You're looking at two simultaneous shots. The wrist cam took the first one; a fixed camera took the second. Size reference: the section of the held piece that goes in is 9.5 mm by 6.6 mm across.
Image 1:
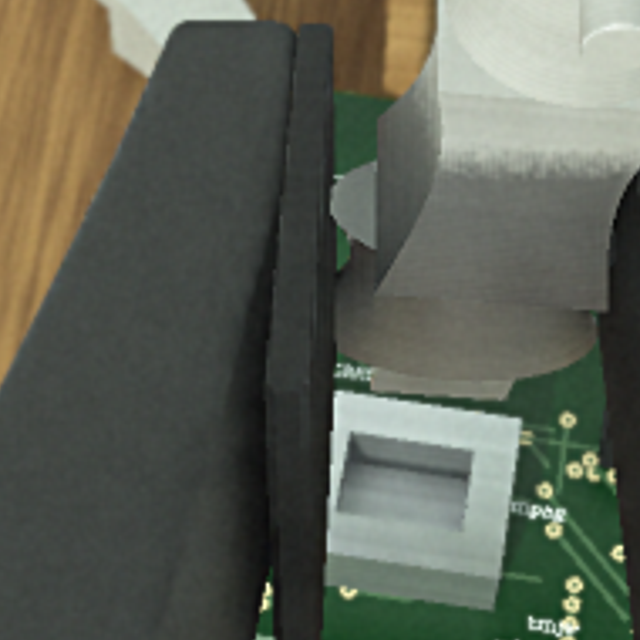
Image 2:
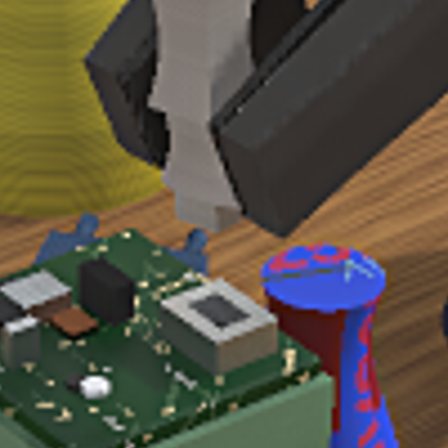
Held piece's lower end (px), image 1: (437, 355)
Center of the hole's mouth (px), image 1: (405, 481)
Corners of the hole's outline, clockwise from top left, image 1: (349, 431), (474, 450), (462, 531), (334, 512)
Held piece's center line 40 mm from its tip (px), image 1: (556, 41)
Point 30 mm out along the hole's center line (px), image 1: (425, 290)
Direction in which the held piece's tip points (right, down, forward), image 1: [-0.19, 0.51, 0.84]
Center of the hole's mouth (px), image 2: (218, 310)
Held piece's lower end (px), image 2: (209, 219)
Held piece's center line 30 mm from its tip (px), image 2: (204, 47)
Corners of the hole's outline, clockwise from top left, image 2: (185, 304), (217, 292), (251, 316), (220, 329)
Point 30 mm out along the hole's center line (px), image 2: (226, 152)
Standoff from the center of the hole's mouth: 17.5 mm
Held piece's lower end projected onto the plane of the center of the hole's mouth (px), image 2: (205, 311)
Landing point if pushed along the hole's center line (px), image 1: (424, 461)
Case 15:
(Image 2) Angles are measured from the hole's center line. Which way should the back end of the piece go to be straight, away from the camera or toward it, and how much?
Toward the camera, 5 degrees.
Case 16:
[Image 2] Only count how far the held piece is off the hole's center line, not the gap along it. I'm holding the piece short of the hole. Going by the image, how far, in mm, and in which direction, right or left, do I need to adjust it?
2.2 mm, right
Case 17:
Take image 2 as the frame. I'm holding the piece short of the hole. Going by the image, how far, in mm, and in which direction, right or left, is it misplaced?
2.2 mm, left
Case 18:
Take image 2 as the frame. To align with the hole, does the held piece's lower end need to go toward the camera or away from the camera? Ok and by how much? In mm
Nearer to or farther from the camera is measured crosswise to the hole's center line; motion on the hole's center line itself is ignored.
Away, 0.3 mm
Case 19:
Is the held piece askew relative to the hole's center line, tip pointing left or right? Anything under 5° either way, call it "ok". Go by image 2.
ok
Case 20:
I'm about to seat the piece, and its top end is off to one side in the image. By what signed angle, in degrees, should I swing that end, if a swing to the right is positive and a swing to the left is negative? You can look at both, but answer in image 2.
4°
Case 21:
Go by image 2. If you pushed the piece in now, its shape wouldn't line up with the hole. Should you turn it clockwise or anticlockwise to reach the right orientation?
Turn it clockwise.
